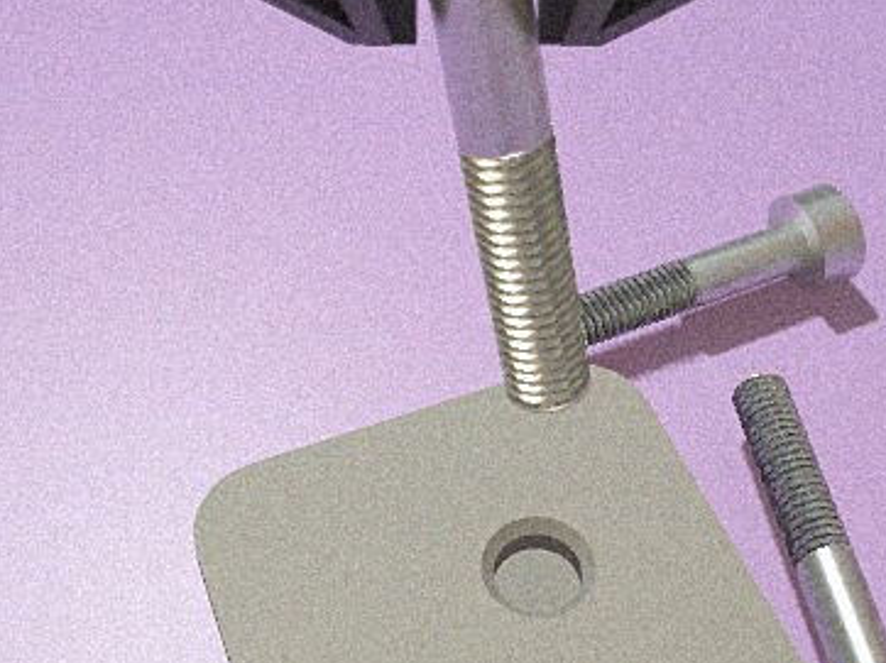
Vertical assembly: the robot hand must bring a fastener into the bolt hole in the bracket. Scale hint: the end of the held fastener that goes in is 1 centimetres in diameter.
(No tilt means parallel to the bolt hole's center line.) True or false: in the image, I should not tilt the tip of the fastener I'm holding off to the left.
False
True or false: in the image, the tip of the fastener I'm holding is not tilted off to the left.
True
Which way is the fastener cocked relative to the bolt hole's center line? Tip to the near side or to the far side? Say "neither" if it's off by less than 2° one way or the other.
Near side
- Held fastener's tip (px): [548, 384]
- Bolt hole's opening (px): [538, 566]
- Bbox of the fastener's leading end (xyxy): [506, 355, 591, 415]
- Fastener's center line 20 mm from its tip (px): [524, 245]
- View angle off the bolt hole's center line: 31°
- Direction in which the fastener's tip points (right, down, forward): [0.16, 0.80, 0.58]
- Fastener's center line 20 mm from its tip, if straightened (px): [555, 265]
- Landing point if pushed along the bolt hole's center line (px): [538, 566]
